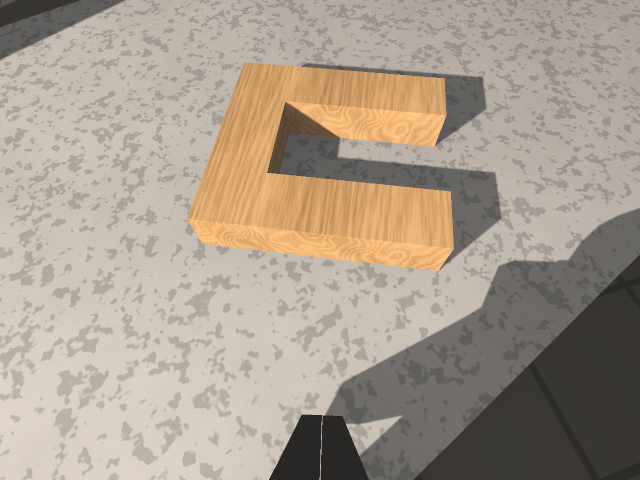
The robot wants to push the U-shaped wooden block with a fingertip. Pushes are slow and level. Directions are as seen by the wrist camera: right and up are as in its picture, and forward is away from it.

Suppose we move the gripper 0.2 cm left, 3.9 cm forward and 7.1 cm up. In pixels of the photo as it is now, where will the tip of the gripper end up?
[316, 208]

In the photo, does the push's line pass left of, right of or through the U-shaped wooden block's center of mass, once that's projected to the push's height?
Through it

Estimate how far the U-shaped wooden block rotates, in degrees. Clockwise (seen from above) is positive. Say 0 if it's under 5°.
0

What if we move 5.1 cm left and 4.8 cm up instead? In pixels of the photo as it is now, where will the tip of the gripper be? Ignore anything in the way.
[157, 271]

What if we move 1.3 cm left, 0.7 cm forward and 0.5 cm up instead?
[283, 397]
